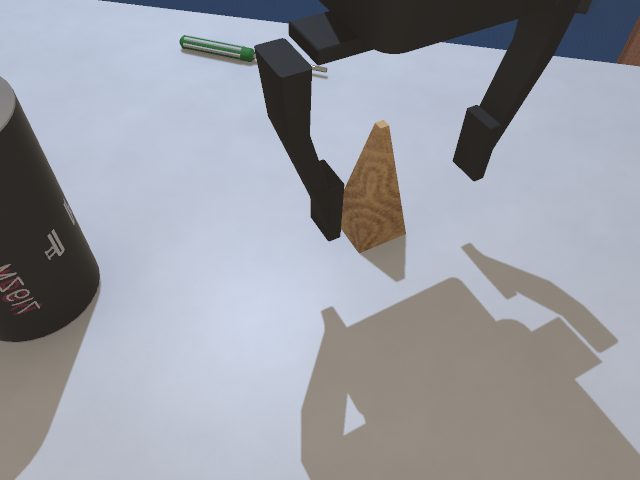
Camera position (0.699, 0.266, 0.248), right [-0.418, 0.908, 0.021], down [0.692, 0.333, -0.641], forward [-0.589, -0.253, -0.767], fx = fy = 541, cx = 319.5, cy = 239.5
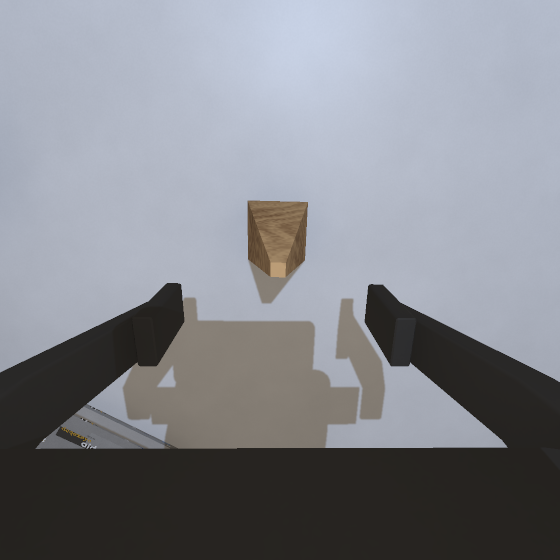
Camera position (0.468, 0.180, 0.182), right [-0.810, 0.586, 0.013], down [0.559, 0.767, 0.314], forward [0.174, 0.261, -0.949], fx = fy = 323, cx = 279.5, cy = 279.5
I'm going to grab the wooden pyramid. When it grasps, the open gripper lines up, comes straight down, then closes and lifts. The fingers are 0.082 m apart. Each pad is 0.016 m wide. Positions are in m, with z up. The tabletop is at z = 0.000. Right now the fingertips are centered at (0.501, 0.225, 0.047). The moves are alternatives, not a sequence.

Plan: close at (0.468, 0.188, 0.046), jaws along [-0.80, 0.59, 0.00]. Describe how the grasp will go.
The fingers miss it, and close on air.

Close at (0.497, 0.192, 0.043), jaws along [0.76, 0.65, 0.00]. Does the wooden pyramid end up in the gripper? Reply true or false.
false

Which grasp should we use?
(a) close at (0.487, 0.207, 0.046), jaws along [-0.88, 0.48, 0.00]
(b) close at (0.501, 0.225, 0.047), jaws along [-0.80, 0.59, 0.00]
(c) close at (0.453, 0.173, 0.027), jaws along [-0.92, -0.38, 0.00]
(a)

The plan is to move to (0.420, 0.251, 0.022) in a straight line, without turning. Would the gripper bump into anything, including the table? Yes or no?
Yes

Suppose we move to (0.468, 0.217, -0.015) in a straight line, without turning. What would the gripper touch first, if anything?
The table
